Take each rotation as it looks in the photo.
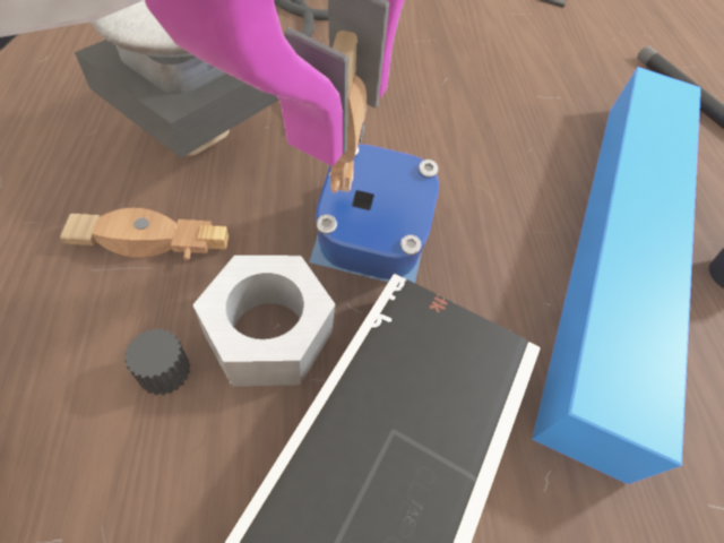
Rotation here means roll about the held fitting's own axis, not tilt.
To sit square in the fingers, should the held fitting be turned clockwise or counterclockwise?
clockwise
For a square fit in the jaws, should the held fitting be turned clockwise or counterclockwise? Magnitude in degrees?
clockwise, 17°
